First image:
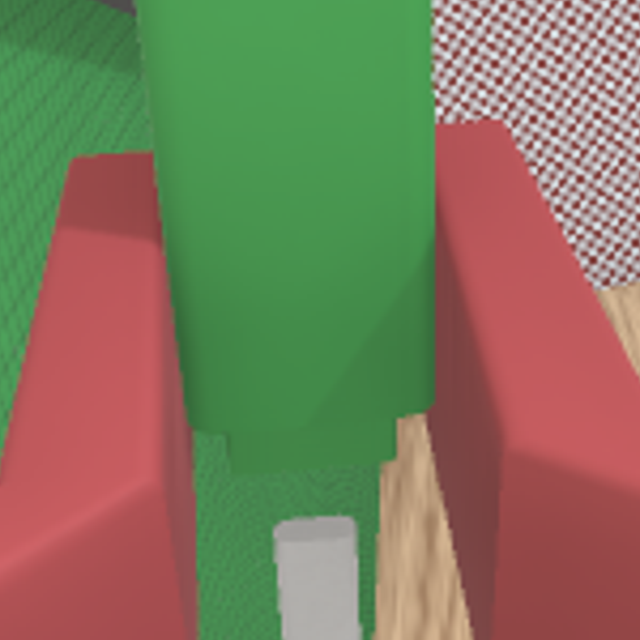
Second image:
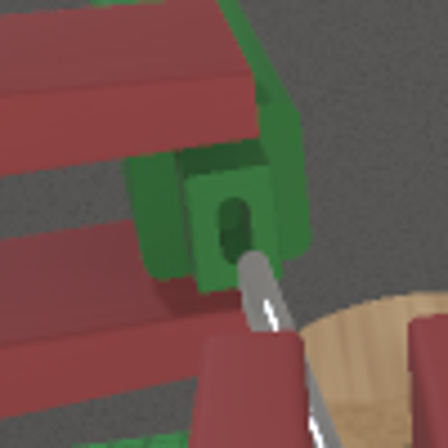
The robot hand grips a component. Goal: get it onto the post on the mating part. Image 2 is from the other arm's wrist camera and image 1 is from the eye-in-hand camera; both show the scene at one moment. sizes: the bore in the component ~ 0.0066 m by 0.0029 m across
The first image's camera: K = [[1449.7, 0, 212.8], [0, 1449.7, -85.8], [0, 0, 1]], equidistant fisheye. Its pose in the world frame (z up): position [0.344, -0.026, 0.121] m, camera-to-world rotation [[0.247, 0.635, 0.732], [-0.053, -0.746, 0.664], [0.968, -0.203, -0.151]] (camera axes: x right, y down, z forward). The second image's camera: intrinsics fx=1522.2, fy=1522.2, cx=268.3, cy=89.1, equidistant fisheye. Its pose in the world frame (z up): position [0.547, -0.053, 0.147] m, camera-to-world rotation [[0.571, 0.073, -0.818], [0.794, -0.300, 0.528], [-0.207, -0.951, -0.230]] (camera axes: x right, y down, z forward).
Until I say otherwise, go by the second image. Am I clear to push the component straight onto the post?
Yes. It's lined up and straight, so guide it straight on.
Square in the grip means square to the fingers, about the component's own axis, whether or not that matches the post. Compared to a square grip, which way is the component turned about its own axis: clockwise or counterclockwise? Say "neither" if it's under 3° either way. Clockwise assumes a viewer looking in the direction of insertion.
neither
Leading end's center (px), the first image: (309, 435)
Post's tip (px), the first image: (315, 529)
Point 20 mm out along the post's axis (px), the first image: (302, 321)
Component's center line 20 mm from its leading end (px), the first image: (294, 200)
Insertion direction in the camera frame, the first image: [0.08, 0.92, 0.37]
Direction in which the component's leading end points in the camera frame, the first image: [0.08, 0.92, 0.37]
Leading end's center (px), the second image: (235, 231)
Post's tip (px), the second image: (255, 284)
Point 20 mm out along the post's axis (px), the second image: (217, 182)
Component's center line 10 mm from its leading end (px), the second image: (217, 184)
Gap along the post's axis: 9.7 mm
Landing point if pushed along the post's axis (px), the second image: (255, 284)
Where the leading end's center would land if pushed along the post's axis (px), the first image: (315, 529)
